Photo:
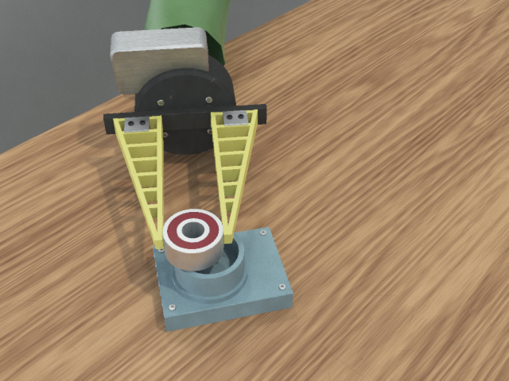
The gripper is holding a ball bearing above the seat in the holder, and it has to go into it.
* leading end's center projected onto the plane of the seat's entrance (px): (194, 250)

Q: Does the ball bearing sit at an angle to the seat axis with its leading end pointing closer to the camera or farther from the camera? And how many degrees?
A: 1° farther
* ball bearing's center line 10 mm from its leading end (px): (193, 236)
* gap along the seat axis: 1.6 mm
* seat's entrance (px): (208, 251)
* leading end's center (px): (194, 248)
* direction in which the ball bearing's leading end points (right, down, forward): [-0.03, 0.73, 0.68]

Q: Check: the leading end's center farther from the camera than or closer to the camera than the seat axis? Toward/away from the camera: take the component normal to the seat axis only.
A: farther

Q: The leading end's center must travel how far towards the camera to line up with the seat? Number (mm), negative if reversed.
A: 1.7
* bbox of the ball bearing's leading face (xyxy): [164, 226, 223, 270]
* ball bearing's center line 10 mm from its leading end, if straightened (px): (193, 236)
